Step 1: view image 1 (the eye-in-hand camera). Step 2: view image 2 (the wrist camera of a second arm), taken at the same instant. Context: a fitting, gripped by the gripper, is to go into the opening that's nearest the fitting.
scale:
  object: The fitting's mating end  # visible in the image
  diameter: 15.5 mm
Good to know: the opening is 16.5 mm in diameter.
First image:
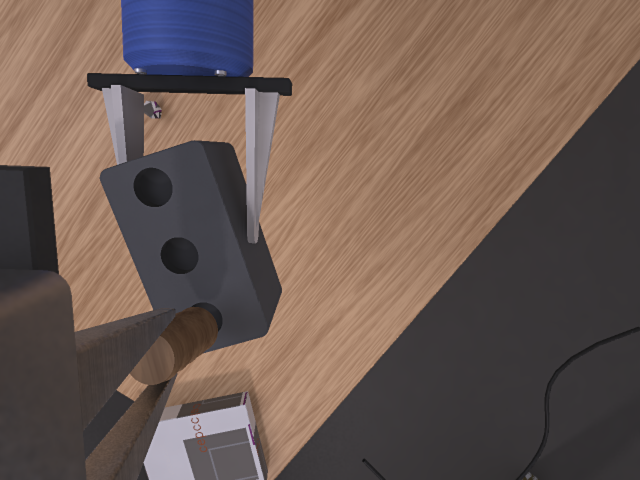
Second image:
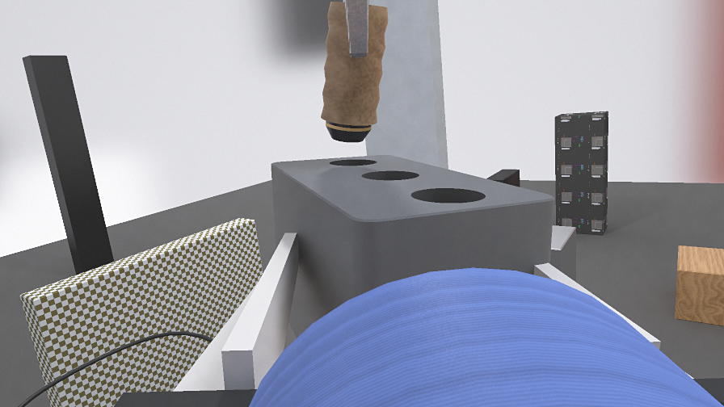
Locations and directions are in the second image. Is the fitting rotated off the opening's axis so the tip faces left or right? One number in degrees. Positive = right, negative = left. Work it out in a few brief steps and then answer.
Tip at [347, 138]
20 mm back along its center line: [352, 78]
If it were straight, that would be at [345, 77]
The difference has a component of 6.8 px right
At about 3.05 px/mm, that's 6.8 / 3.05 = 2.2 mm
Its rear end leans asin(2.2 / 20) = 6° that way, so its tip points left
Answer: -6

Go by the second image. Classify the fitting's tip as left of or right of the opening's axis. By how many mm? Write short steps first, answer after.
Tip at [347, 138], opening at [353, 162]
Gap along the axis ≈ 8.4 mm
Pushed straight in, it lands at [348, 163]
Its miss has a component of 5.0 px left
Scale that way ≈ 2.9 px/mm
Offset = 5.0 / 2.9 = 1.7 mm
Answer: Left, 1.7 mm

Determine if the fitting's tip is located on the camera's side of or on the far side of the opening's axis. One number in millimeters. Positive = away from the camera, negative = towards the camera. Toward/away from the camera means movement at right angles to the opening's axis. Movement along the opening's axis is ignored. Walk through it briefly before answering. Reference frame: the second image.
The second image: tip at [347, 138], opening at [353, 162]
The first image: tip at [202, 325], opening at [204, 319]
Let g be the gap along the axis, d the offset away from the second image's camera, and s the offset to the right in the second image
s ≈ -1.7 mm
In the second image it looks 8.2 mm out along the axis: 0.99 g + 0.13 d = 8.2
In the first image it looks 2.3 mm out along the axis: 0.48 g + 0.72 d + 0.5 s = 2.3
Solving: g = 8.4 mm, d = -1.3 mm
Answer: -1.3

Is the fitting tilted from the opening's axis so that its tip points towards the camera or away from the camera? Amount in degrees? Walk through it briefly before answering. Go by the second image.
If it were straight, the fitting would be seen about 85° from end-on
It's seen about 76° from end-on
Its rear end leans 85 - 76 = 9° towards the camera, so its tip points away from the camera
Answer: Away, 9°
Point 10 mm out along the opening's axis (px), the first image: [197, 329]
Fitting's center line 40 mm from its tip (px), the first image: [152, 356]
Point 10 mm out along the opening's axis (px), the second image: [352, 133]
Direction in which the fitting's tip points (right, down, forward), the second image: [-0.09, 0.93, 0.35]
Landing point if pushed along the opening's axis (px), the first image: [208, 317]

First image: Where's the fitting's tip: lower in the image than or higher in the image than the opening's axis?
Higher

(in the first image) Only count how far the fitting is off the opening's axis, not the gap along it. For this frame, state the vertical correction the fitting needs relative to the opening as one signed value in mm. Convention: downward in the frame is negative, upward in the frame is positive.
-1.0 mm

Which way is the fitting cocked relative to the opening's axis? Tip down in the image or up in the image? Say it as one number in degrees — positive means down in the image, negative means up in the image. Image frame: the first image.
9

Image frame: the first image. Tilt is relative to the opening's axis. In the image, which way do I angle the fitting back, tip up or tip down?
Tip up

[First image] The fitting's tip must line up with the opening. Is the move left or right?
Left
